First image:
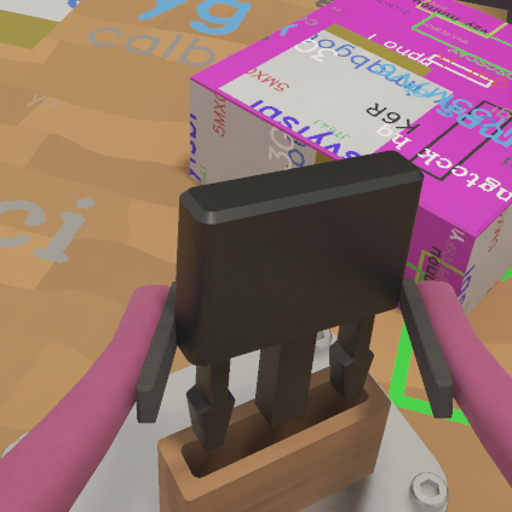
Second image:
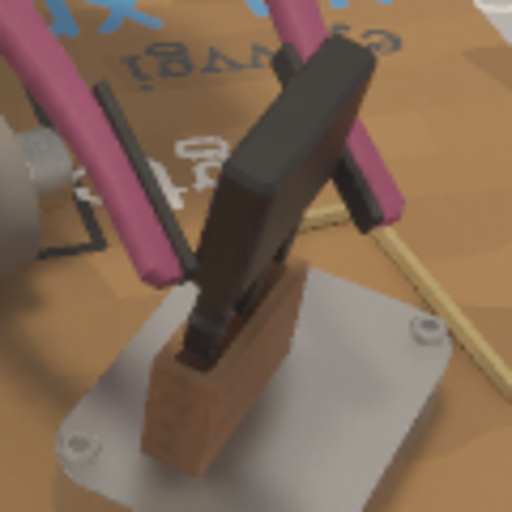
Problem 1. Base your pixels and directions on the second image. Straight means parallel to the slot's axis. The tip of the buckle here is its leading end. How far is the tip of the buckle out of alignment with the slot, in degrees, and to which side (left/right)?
6 degrees, left
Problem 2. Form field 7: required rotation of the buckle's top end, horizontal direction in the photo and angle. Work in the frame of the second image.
Left, 6°
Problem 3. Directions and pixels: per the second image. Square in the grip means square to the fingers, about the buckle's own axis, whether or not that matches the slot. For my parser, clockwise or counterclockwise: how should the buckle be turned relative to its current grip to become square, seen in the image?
clockwise
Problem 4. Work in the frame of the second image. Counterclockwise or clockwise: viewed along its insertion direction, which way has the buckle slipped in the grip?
It has slipped counterclockwise in the grip.
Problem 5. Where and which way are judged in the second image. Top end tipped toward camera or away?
toward
